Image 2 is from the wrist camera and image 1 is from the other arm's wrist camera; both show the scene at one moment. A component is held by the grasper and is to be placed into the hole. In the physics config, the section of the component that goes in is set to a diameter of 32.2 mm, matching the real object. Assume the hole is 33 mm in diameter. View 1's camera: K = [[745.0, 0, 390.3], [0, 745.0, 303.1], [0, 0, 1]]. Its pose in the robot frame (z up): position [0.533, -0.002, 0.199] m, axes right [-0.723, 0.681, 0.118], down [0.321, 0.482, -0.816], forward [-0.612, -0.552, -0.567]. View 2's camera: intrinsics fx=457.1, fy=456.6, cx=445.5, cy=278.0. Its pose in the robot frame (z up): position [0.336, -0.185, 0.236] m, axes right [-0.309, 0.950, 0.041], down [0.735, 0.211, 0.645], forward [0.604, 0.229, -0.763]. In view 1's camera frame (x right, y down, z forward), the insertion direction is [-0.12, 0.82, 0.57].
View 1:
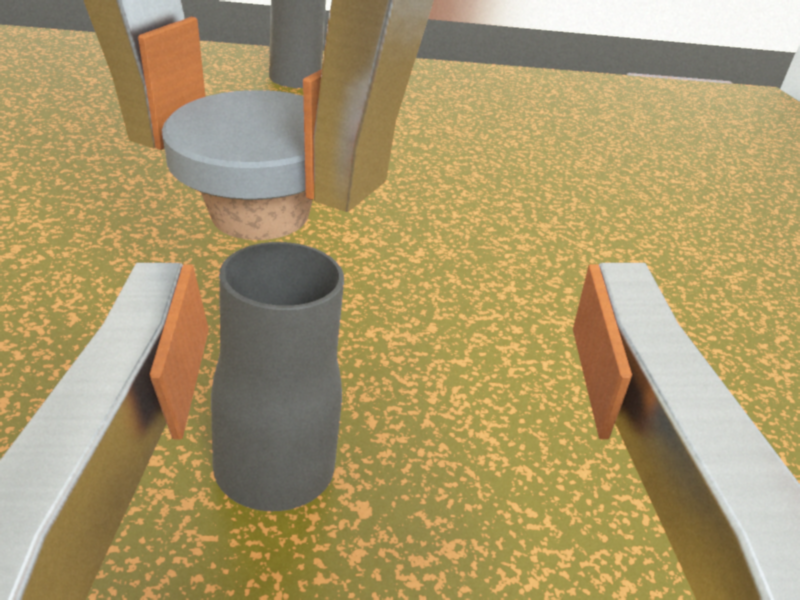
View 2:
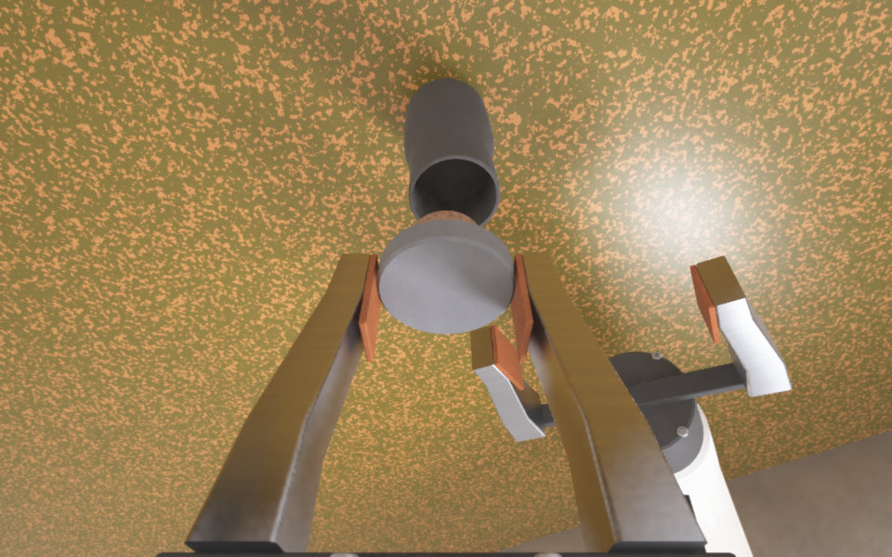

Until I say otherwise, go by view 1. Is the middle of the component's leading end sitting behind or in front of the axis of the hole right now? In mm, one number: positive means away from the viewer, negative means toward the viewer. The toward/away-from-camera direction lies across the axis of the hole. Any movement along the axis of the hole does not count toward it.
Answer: -2.1
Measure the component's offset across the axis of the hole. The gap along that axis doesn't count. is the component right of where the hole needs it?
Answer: no
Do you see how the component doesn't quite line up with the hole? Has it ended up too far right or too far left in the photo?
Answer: It's ended up too far left.
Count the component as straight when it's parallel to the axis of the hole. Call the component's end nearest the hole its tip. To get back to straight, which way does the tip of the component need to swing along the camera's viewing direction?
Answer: Toward the camera
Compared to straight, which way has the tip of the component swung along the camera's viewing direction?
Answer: Away from the camera
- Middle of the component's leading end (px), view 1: [260, 214]
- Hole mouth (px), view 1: [282, 272]
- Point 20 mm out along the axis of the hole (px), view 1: [285, 212]
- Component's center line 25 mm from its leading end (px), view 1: [254, 128]
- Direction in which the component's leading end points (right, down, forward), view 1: [-0.05, 0.79, 0.61]
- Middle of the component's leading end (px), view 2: [445, 239]
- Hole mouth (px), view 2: [454, 198]
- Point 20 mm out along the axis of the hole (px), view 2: [457, 226]
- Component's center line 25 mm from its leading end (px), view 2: [445, 289]
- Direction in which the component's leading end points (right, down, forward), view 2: [0.00, -0.70, 0.71]
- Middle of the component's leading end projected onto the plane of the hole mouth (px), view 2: [443, 210]
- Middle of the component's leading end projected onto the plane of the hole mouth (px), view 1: [259, 275]
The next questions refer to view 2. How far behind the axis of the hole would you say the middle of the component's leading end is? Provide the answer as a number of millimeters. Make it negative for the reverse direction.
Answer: 5.2
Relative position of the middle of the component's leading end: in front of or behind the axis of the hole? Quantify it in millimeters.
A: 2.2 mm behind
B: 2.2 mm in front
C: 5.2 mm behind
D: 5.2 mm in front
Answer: C
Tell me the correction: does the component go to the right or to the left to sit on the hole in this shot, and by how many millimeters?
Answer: To the right, 4.7 millimeters
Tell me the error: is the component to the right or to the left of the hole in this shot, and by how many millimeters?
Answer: To the left, 4.7 millimeters
